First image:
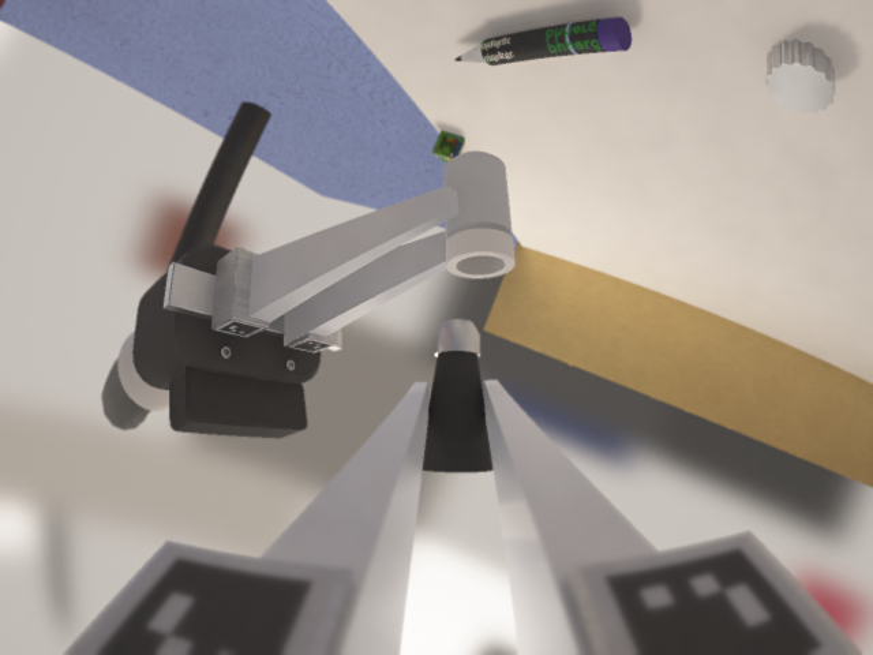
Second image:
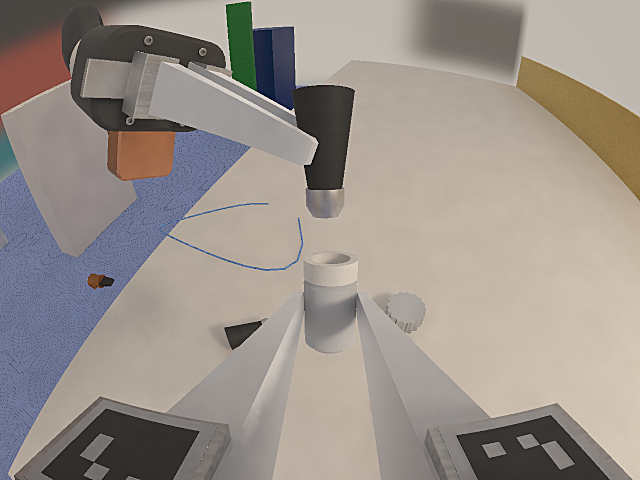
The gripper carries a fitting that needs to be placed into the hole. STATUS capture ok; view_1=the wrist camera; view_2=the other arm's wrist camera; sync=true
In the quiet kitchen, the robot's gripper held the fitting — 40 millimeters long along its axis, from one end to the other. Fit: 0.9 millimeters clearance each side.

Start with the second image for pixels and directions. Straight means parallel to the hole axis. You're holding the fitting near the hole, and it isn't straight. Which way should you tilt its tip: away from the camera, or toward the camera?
toward
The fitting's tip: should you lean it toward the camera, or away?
toward
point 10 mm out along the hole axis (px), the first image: (482, 299)
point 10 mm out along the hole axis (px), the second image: (331, 230)
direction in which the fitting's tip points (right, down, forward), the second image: [0.02, 0.97, 0.25]
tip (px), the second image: (325, 215)
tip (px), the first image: (457, 323)
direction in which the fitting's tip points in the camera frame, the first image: [0.02, -0.97, 0.25]
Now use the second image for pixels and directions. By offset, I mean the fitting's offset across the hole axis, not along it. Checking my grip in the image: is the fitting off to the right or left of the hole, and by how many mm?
Left, 1.9 mm
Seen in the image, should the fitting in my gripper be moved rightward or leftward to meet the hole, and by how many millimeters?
Rightward, 1.9 mm
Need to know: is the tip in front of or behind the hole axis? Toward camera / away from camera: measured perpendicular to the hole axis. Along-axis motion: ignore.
in front
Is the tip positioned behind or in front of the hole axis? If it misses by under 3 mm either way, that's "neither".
in front
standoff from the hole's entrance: 16.2 mm
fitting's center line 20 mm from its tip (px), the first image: (457, 395)
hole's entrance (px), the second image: (330, 258)
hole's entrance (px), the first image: (480, 265)
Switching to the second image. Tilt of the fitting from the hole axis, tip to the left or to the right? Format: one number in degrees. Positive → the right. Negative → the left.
1
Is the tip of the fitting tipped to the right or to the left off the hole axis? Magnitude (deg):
right, 1°
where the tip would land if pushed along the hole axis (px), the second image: (325, 263)
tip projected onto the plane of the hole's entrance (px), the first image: (456, 269)
